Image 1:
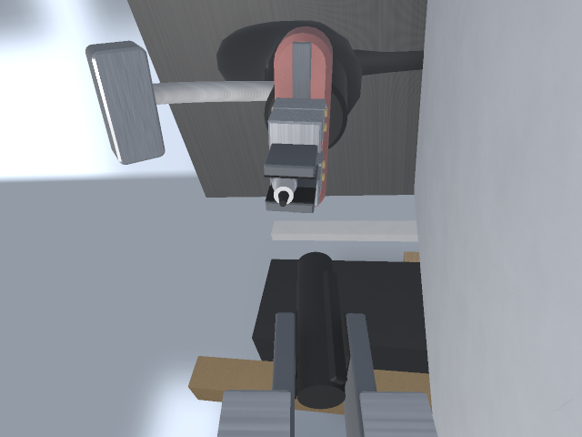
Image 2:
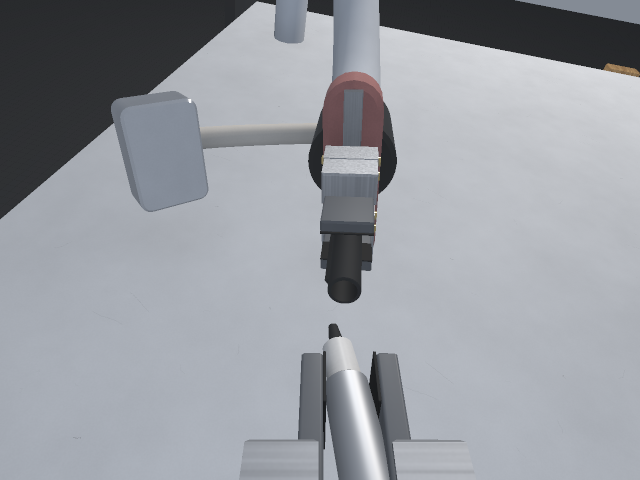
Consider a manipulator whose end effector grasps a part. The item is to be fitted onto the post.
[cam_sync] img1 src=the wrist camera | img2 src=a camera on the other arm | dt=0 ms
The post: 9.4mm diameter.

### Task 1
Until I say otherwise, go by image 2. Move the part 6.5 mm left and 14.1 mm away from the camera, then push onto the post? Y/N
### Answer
No. That move goes the wrong way. Tilt the part's rear end 12.1° left and 3.0° toward the camera, pivoting on its leading end. Shift the part 6.5 mm left and 14.1 mm toward the camera. Then push it straight on.
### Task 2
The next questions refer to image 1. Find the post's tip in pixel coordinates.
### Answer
(282, 203)
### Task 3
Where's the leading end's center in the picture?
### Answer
(315, 264)
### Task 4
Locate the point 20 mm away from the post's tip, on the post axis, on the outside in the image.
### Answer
(280, 226)
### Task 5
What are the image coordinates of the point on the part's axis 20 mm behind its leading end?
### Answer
(317, 309)
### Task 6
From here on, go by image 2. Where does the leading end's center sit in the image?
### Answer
(344, 291)
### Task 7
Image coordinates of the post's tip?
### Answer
(332, 326)
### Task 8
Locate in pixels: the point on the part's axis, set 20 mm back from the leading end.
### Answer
(346, 260)
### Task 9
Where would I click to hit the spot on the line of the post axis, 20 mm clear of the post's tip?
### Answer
(323, 284)
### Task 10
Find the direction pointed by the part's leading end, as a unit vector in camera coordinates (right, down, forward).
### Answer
[-0.08, 0.54, -0.84]
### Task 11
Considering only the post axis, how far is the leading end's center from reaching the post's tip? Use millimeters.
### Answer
30.7 mm
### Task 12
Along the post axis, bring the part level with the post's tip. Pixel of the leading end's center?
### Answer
(361, 352)
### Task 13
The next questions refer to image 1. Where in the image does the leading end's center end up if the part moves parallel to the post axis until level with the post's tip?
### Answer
(312, 224)
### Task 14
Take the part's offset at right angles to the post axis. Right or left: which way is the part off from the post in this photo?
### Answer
It's off to the right.
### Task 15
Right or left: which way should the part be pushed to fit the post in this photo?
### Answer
It should be pushed to the left.
